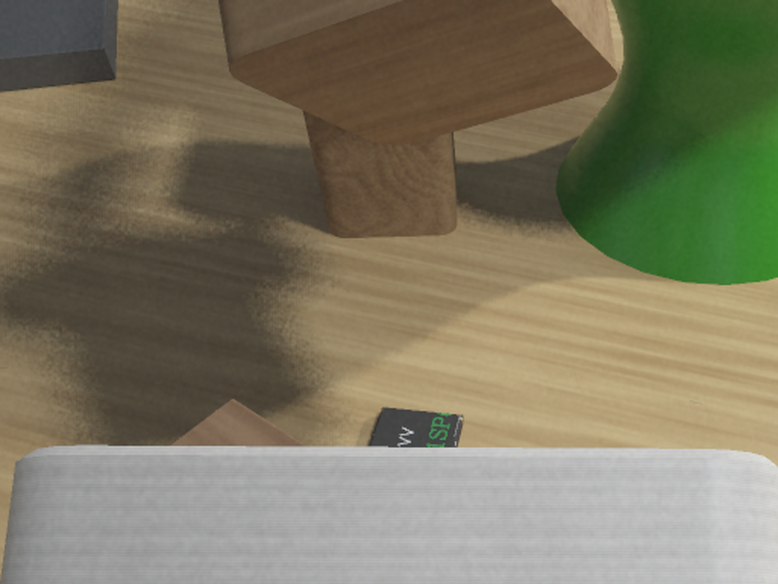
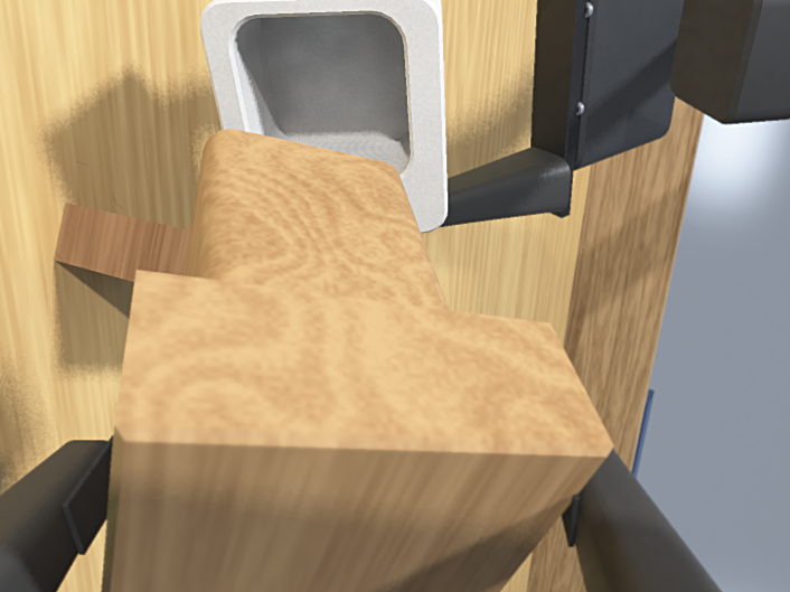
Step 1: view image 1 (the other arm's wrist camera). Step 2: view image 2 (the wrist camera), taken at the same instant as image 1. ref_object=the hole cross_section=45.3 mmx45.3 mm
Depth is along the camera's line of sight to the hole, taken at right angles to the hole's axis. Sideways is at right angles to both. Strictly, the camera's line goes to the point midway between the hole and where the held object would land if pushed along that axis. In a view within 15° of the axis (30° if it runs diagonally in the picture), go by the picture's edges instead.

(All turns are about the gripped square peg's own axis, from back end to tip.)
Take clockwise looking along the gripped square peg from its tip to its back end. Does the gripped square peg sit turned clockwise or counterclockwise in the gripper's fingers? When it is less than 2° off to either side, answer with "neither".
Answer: counterclockwise
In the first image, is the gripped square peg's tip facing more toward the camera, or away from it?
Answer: toward
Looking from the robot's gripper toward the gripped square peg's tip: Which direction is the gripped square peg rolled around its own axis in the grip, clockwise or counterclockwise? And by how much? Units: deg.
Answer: clockwise, 21°
